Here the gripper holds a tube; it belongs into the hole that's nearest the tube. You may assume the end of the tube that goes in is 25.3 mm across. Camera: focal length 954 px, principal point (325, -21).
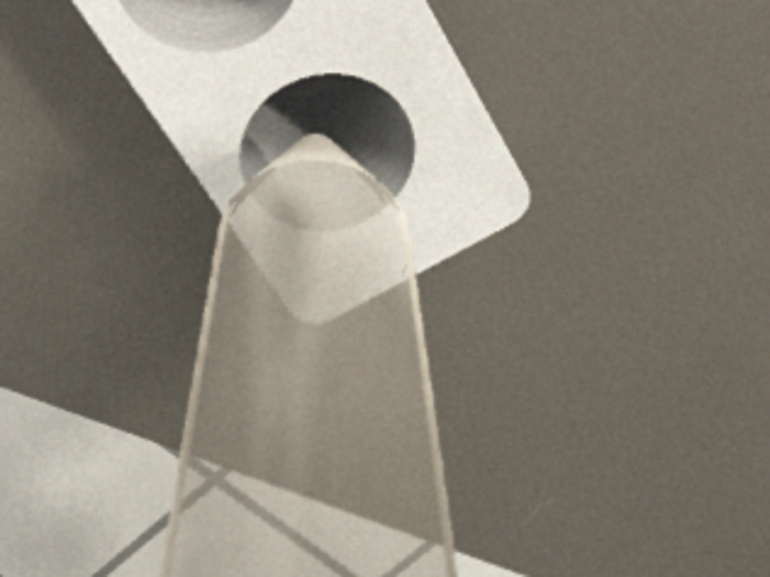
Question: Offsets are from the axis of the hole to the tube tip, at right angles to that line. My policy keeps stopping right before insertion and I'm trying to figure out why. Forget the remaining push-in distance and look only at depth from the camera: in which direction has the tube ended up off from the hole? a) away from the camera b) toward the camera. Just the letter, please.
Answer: b
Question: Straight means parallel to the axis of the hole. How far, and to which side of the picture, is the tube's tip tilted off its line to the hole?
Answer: 6° to the right
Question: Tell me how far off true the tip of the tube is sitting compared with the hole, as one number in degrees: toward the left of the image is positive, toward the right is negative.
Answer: -6°
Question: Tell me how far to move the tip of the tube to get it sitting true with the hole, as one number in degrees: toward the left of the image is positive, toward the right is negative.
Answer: 6°
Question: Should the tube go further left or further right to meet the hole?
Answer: right
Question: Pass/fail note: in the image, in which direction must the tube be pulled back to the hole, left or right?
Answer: Right
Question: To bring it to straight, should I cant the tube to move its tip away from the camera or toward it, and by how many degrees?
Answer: Tip away from the camera, 2°
